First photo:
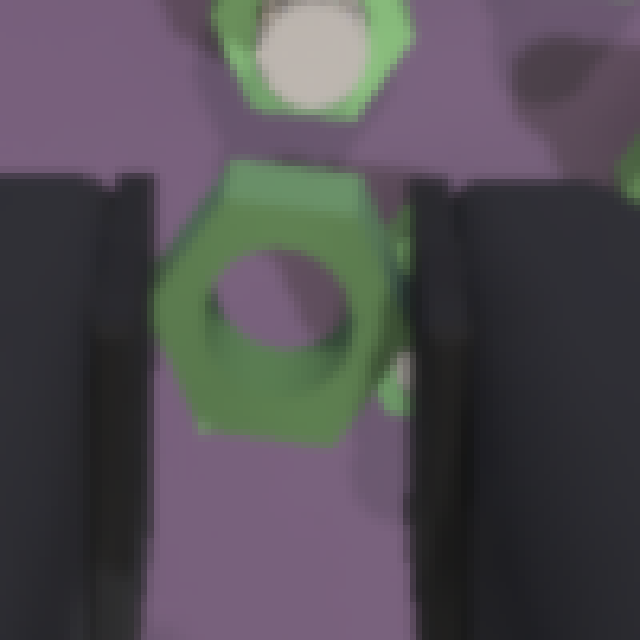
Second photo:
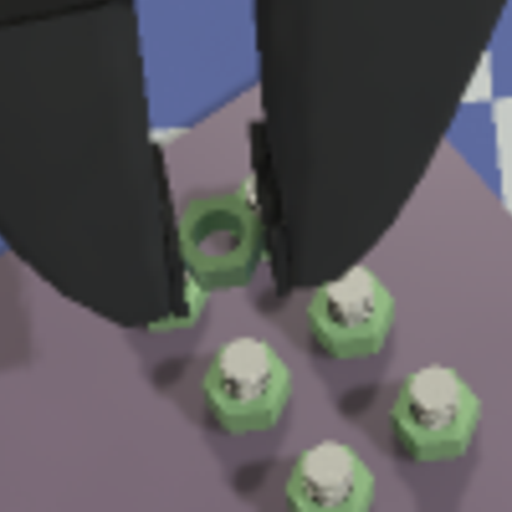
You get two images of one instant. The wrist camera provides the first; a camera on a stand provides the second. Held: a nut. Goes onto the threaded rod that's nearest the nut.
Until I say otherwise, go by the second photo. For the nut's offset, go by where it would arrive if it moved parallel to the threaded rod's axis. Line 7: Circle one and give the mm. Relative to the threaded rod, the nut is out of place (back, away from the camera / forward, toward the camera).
Forward, toward the camera, 0.8 mm

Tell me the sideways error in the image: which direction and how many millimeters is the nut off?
Left, 1.0 mm

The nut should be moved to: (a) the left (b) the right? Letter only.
b
